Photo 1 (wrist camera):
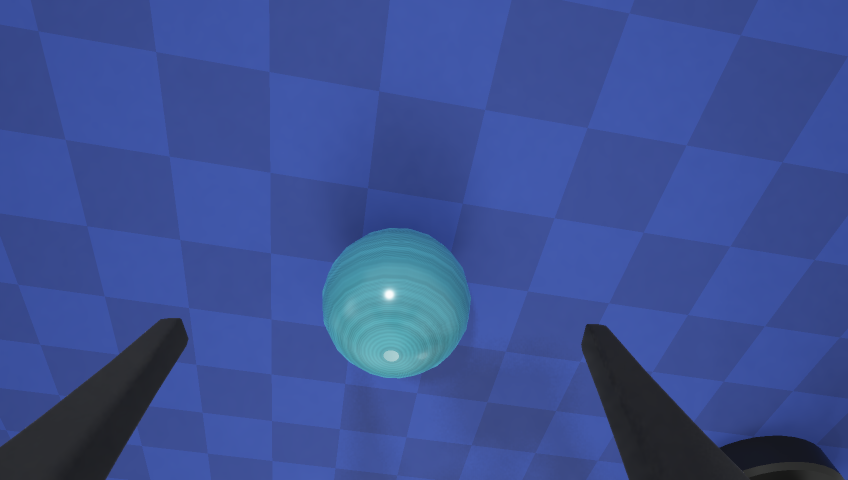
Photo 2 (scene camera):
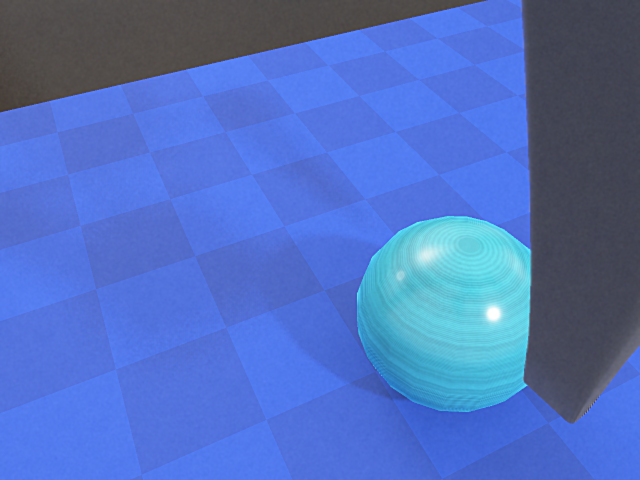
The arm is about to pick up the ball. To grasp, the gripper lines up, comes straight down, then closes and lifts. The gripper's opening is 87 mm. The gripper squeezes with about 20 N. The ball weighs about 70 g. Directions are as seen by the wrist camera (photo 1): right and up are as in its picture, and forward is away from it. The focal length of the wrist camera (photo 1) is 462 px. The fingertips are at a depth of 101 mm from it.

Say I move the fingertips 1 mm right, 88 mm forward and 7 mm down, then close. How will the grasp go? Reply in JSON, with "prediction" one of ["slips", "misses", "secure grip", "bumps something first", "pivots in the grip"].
{"prediction": "secure grip"}

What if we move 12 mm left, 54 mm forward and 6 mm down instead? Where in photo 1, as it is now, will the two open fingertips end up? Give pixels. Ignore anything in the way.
(231, 316) and (490, 319)

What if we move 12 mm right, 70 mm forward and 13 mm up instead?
(314, 256) and (549, 259)

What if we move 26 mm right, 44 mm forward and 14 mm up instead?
(340, 256) and (617, 260)

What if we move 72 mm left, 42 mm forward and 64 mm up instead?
(24, 98) and (303, 100)
